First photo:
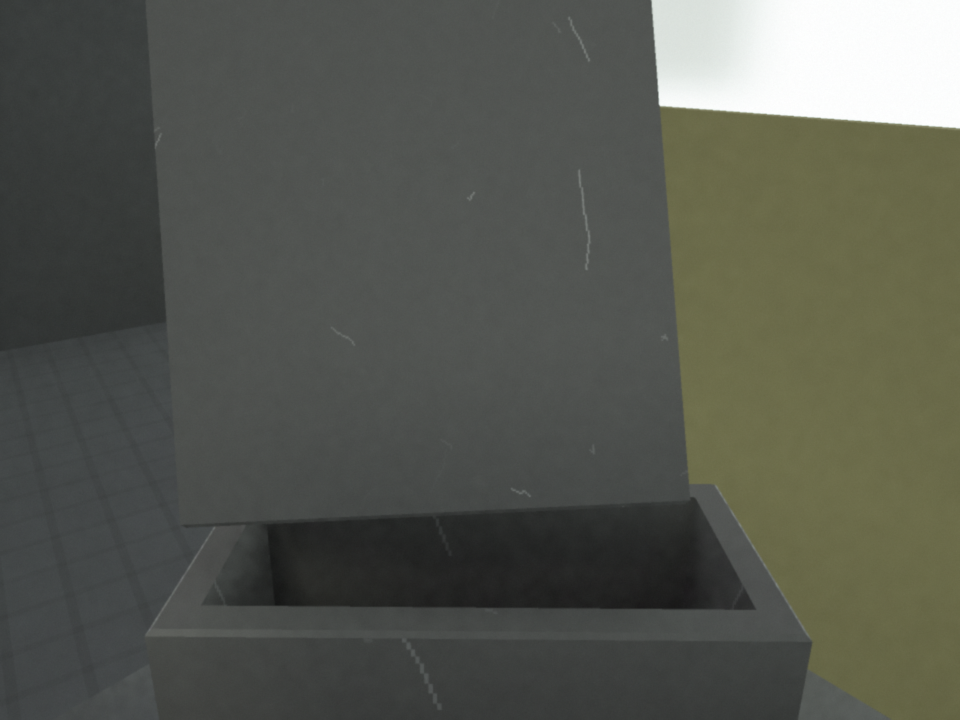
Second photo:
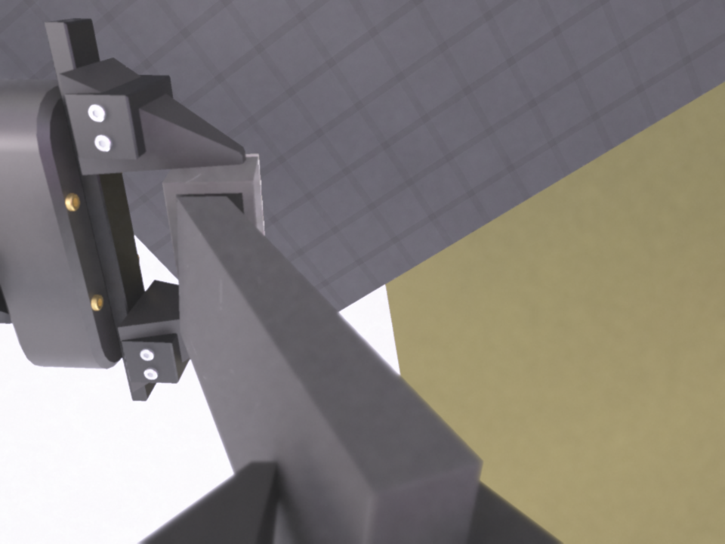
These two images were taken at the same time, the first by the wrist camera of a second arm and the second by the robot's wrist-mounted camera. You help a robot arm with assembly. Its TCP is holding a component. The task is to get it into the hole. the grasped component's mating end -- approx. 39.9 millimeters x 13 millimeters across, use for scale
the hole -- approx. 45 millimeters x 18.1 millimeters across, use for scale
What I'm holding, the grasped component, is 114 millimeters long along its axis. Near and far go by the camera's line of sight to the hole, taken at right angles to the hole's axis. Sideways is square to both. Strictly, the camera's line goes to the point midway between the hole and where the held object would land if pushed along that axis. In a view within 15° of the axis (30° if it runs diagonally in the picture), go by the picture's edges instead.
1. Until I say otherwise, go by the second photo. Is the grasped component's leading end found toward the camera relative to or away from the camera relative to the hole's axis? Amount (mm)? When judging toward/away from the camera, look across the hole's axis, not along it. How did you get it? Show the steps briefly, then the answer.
The second photo: tip at [202, 265], hole at [217, 265]
The first photo: tip at [439, 501], hole at [478, 544]
Let g be the gap along the axis, d the offset away from the second photo's camera, and s the offset to the right in the second photo
s ≈ -4.2 mm
In the second photo it looks 1.1 mm out along the axis: 0.48 g + 0.88 d + 0.02 s = 1.1
In the first photo it looks 3.5 mm out along the axis: 0.84 g - 0.19 d + 0.51 s = 3.5
Solving: g = 6.2 mm, d = -2.1 mm
=> 2.1 mm toward
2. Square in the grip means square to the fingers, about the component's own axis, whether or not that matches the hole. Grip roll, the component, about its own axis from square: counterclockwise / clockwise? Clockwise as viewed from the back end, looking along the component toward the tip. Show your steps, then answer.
Across its tip, its midline runs from [178, 267] to [225, 263]
Square in the fingers, that would run from [178, 269] to [225, 262]
So it's rolled about 5° clockwise
=> Clockwise
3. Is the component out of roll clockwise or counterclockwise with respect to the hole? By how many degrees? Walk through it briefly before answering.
Across its tip, its midline runs from [178, 267] to [225, 263]
Matched to the hole, that would run from [178, 269] to [225, 261]
So it's rolled about 7° clockwise
=> 7° clockwise
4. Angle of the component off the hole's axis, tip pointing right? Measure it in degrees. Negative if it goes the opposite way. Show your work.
Tip at [202, 265]
50 mm back along its center line: [250, 349]
If it were straight, that would be at [166, 378]
The difference has a component of 73.0 px right
At about 4.98 px/mm, that's 73.0 / 4.98 = 14.7 mm
Its back end leans asin(14.7 / 50) = 17° that way, so its tip points left
=> -17
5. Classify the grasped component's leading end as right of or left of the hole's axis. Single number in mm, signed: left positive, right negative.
4.2
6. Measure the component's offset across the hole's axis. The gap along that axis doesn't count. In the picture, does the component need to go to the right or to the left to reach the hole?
It needs to go to the right.
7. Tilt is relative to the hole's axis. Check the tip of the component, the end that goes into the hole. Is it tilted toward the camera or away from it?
Away from it
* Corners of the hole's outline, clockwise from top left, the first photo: [263, 493], [695, 497], [756, 610], [200, 605]
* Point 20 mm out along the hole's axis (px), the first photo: [480, 338]
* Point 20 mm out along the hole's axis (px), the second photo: [208, 300]
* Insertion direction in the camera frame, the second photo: [-0.10, -0.47, 0.88]
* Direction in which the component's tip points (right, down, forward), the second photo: [-0.44, -0.36, 0.82]
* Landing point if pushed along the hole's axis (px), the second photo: [205, 255]
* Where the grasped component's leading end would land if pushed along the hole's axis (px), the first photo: [440, 564]
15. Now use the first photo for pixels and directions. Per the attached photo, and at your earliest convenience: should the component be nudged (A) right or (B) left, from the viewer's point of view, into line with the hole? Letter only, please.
A
